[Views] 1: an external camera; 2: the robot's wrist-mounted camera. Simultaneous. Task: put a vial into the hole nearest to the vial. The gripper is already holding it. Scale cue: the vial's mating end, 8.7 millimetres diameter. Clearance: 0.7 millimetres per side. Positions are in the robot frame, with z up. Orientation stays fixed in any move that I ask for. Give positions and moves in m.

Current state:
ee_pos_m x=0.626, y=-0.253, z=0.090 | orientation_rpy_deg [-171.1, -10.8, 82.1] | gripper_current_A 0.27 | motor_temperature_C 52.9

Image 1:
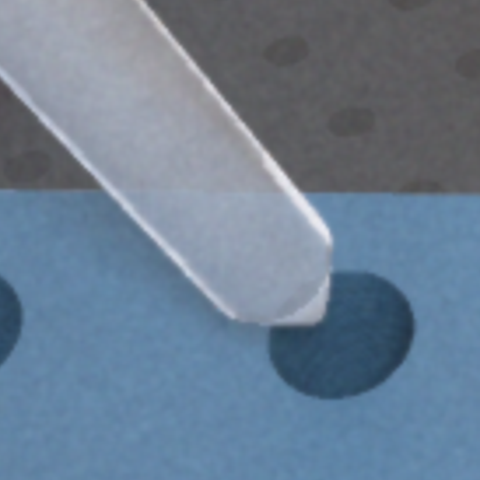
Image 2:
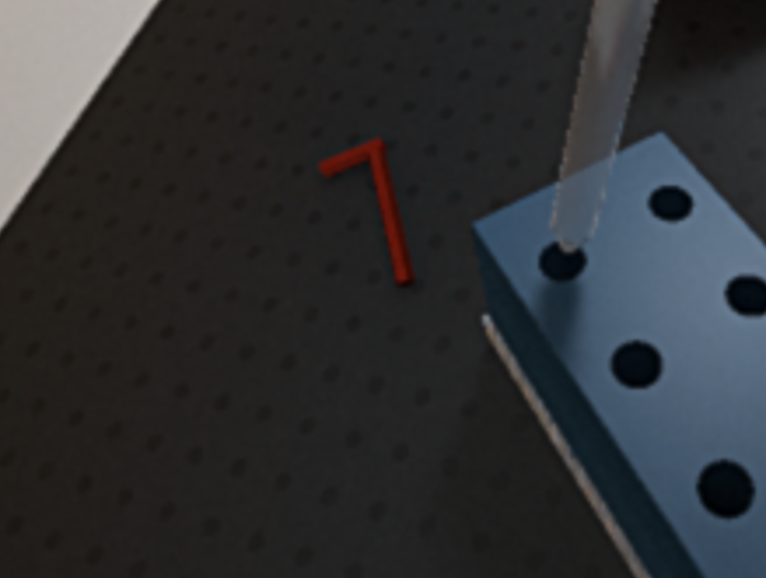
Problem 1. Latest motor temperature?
52.9 C
